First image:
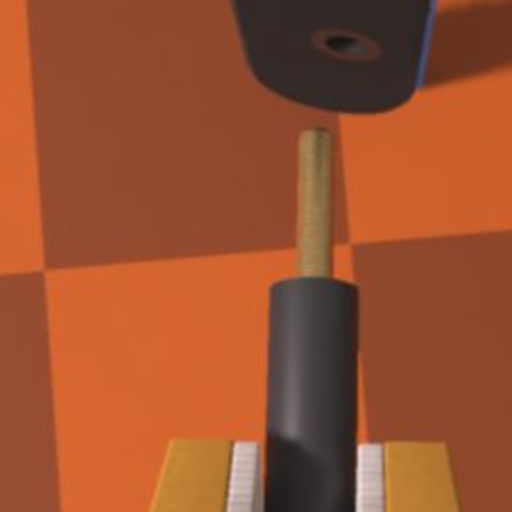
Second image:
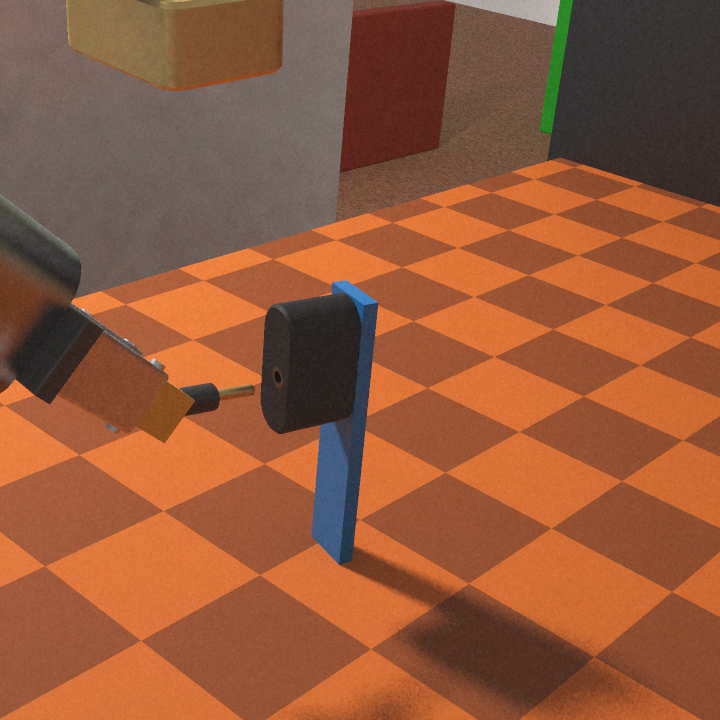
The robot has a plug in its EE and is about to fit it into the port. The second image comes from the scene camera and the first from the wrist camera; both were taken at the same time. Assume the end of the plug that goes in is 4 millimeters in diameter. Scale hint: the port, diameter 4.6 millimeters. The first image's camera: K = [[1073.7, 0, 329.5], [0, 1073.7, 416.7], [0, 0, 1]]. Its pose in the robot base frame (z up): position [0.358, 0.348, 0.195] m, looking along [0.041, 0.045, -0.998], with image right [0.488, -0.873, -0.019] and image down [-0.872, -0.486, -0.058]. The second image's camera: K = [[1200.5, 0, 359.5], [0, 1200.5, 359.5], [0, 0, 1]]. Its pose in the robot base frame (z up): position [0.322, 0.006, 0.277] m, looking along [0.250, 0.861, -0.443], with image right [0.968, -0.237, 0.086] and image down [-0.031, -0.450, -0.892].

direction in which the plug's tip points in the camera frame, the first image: [0.02, -0.98, 0.19]
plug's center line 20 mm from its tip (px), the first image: (314, 309)
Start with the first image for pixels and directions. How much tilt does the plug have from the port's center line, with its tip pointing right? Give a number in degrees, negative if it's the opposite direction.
-9
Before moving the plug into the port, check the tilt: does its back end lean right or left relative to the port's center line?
right
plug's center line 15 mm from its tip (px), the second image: (218, 395)
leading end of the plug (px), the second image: (252, 389)
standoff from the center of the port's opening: 9 mm
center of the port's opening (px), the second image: (277, 377)
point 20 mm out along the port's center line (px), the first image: (311, 227)
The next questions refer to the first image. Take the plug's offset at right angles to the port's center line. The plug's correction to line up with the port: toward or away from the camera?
Toward
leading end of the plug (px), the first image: (317, 133)
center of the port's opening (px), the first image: (346, 45)
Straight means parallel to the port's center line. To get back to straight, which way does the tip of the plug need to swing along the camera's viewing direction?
Toward the camera
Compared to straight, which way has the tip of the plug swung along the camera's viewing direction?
Away from the camera
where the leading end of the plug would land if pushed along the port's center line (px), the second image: (274, 384)
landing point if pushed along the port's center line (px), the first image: (332, 56)
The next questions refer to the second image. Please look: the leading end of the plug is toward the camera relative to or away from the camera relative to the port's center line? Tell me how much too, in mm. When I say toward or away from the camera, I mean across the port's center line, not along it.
away, 3 mm
